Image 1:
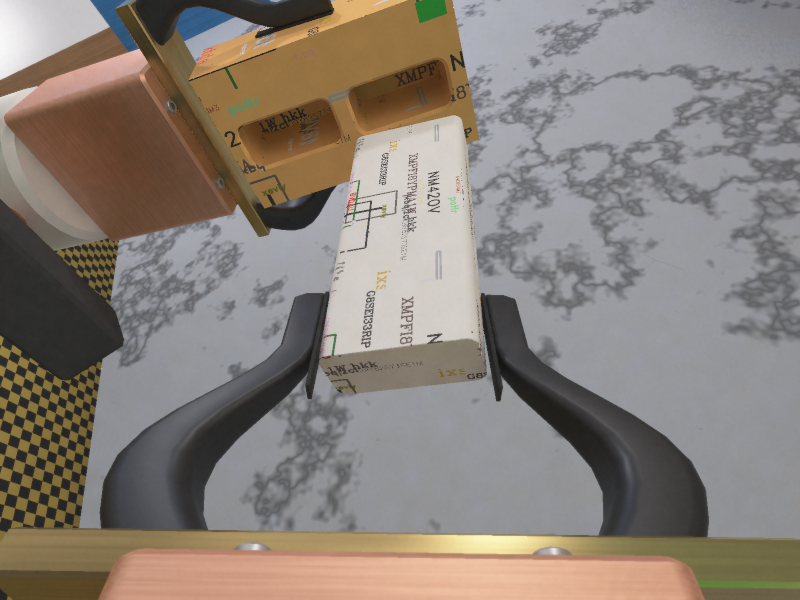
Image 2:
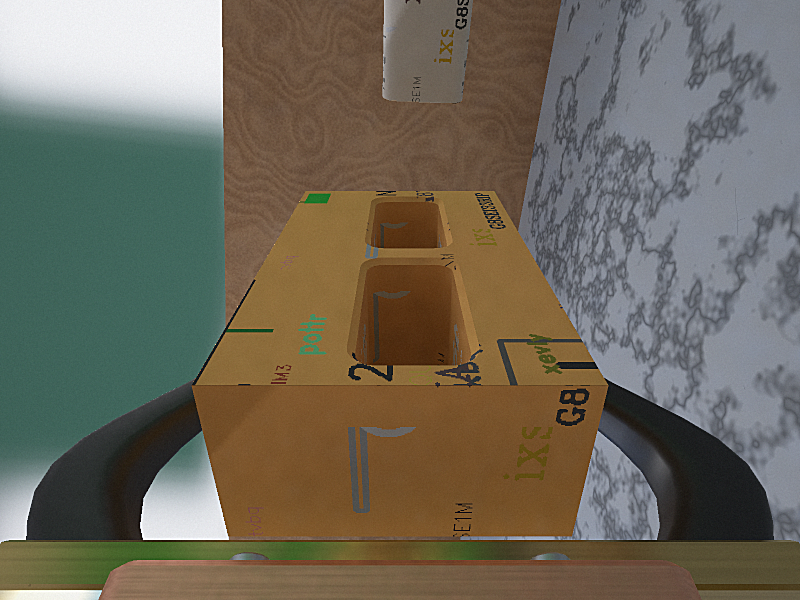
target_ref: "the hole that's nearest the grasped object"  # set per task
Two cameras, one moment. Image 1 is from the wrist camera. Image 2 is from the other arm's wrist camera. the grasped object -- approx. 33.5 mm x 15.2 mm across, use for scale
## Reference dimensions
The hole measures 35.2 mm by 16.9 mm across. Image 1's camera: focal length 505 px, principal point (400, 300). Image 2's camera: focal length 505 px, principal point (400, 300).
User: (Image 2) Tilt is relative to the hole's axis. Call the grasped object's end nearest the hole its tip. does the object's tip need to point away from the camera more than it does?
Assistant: no
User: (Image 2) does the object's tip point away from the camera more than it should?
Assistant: yes
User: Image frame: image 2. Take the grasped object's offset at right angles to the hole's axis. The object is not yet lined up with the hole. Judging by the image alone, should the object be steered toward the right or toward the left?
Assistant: Toward the left
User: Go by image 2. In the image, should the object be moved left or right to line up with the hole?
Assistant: Left
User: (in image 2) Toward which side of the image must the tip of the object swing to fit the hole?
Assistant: Right
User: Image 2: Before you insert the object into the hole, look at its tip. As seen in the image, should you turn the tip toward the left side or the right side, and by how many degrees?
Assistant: The right side, 2.5 degrees
